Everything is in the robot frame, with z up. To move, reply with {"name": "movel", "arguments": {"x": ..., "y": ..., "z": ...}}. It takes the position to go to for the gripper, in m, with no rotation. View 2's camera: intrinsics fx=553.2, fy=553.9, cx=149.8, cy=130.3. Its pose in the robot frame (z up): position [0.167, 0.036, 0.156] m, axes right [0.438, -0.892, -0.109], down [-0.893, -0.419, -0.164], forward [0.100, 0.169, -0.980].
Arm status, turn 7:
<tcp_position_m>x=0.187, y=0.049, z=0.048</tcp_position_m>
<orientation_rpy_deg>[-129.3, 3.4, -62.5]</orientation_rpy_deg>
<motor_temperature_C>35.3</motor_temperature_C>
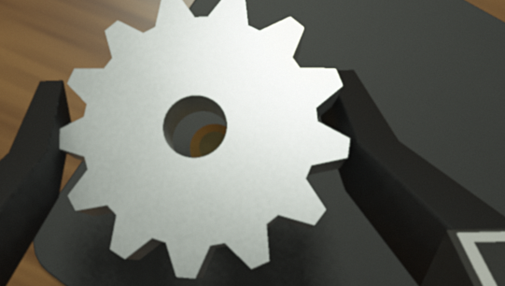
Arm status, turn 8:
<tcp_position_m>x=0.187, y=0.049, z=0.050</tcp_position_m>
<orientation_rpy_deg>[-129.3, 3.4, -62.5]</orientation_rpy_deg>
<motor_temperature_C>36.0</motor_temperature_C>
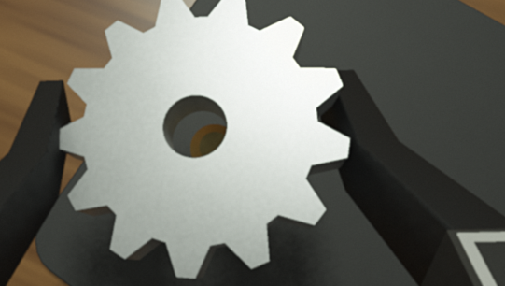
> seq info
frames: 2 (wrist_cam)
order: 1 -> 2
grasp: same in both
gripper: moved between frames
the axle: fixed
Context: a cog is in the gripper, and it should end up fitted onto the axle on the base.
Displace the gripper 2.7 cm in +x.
{"name": "movel", "arguments": {"x": 0.214, "y": 0.049, "z": 0.050}}
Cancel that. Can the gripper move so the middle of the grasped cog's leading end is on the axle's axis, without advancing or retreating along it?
{"name": "movel", "arguments": {"x": 0.188, "y": 0.047, "z": 0.050}}
